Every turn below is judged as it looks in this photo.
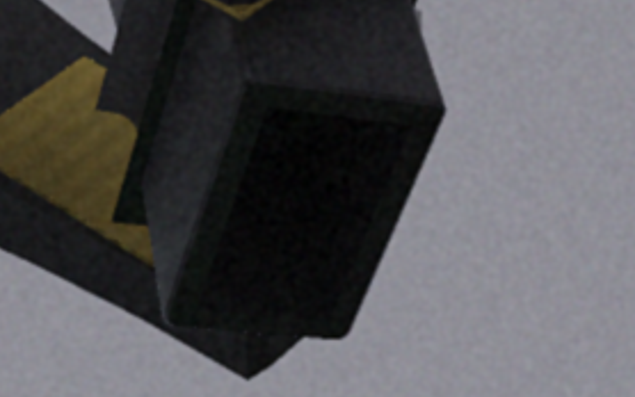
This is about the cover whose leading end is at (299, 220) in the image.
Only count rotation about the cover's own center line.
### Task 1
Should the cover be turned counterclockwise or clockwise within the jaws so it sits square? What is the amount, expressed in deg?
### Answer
17.6° counterclockwise

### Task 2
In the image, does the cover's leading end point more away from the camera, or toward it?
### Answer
toward

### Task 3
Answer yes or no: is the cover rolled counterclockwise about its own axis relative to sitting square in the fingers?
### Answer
no
